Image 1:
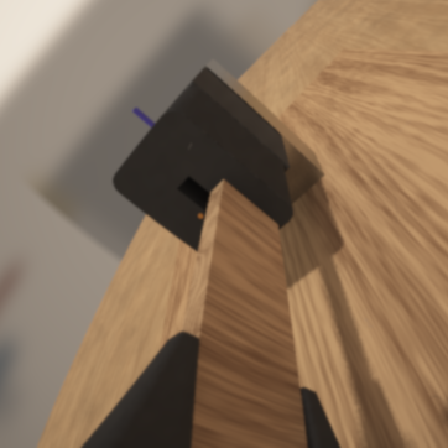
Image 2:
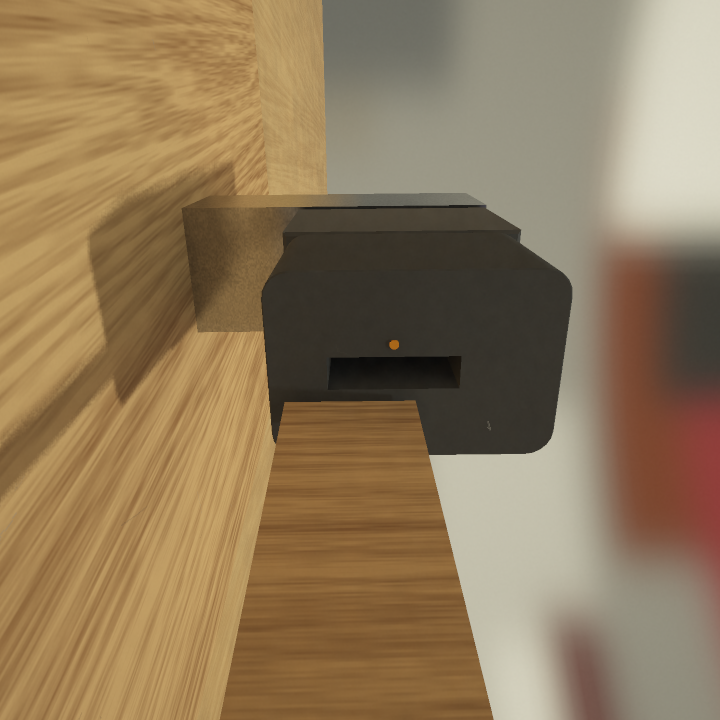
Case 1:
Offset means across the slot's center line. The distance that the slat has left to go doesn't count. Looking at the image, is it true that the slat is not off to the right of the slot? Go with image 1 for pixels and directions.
No
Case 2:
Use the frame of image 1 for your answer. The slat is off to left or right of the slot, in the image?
Right
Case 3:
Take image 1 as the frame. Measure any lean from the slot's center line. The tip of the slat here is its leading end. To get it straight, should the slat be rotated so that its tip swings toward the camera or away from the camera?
Toward the camera
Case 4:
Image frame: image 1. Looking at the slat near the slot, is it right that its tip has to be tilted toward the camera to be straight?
Yes
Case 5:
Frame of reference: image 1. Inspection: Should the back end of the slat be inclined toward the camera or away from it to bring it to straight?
The back end should be inclined 2.1° away from the camera.
